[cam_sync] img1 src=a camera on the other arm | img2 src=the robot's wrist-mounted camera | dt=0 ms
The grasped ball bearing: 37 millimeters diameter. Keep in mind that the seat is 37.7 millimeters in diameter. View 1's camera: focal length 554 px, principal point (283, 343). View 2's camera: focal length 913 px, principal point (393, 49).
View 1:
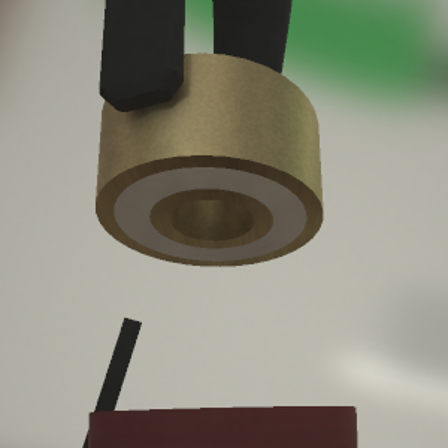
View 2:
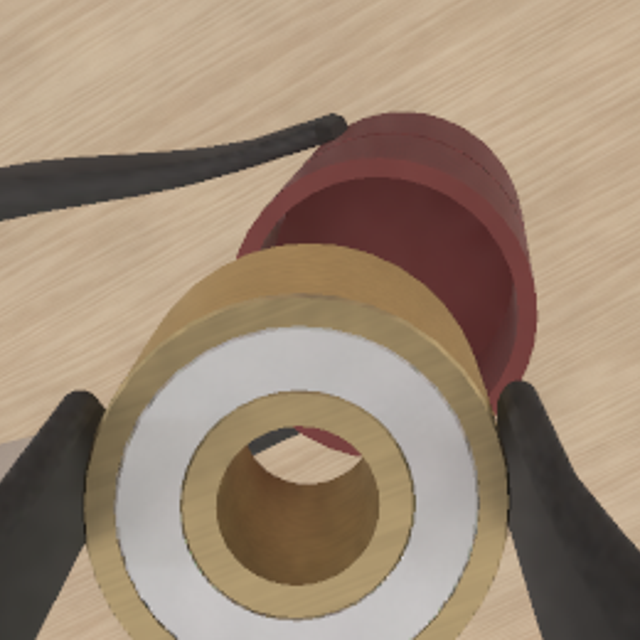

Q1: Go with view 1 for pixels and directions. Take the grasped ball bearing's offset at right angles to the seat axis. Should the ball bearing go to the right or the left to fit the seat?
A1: It should go to the right.
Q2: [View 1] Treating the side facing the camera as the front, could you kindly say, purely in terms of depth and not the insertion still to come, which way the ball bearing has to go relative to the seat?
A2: Toward the back
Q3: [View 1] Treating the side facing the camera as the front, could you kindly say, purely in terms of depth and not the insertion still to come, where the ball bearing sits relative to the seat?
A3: In front of it
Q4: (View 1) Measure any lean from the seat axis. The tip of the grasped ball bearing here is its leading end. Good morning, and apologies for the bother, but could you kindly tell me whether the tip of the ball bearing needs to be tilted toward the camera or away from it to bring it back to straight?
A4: Away
